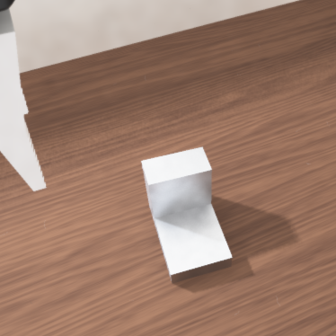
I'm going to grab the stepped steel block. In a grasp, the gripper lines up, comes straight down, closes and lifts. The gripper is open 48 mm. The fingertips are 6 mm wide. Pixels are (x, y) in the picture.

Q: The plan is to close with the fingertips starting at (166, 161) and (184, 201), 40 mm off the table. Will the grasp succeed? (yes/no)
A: yes
